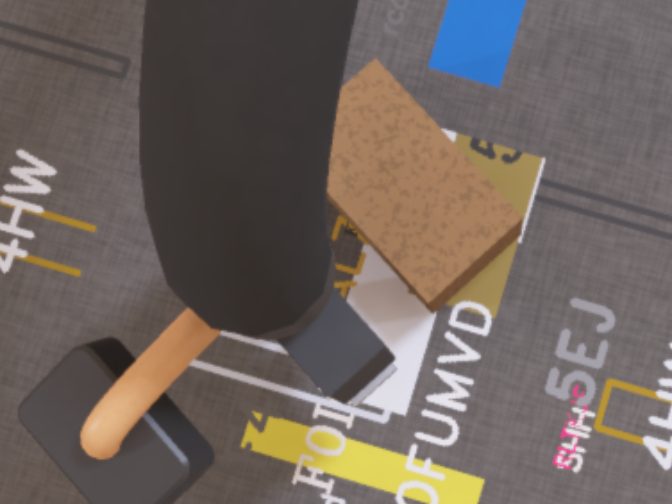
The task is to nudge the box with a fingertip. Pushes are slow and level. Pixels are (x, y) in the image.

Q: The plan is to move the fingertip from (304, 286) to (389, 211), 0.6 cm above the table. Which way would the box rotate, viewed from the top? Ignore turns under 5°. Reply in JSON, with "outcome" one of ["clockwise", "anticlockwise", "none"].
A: {"outcome": "none"}
